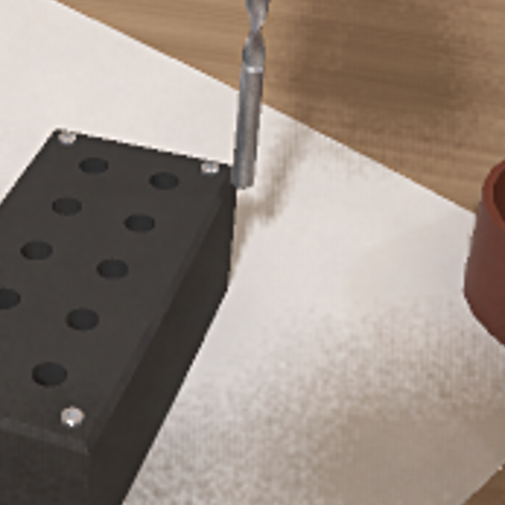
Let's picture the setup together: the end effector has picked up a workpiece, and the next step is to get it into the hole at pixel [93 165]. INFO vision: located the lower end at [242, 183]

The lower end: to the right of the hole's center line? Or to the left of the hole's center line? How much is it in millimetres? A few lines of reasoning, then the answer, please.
Lower end at [242, 183], hole at [93, 165]
Gap along the axis ≈ 1.3 mm
Pushed straight in, it lands at [242, 188]
Its miss has a component of 149.4 px to the right
Scale that way ≈ 4.47 px/mm
Offset = 149.4 / 4.47 = 33.4 mm
So: Right, 33.4 mm
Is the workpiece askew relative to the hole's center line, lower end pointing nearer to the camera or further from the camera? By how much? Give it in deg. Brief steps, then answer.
If it were straight, the workpiece would be seen about 56° from end-on
It's seen about 55° from end-on
Its tail end leans 56 - 55 = 1° nearer to the camera, so its lower end points further from the camera
So: Further, 1 deg
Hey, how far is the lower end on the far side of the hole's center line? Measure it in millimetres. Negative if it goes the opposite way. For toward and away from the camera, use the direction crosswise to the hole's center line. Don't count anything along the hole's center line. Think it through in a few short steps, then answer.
Lower end at [242, 183], hole at [93, 165]
Gap along the axis ≈ 1.3 mm
Pushed straight in, it lands at [242, 188]
Its miss has a component of 16.1 px nearer to the camera
Scale that way ≈ 2.55 px/mm
Offset = 16.1 / 2.55 = 6.3 mm
So: -6.3
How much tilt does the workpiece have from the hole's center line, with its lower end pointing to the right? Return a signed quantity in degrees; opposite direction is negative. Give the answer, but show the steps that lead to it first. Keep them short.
Lower end at [242, 183]
30 mm back along its center line: [252, 64]
If it were straight, that would be at [251, 63]
The difference has a component of 1.0 px to the right
At about 4.76 px/mm, that's 1.0 / 4.76 = 0.2 mm
Its tail end leans asin(0.2 / 30) = 0° that way
So: 0
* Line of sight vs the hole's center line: 56 deg
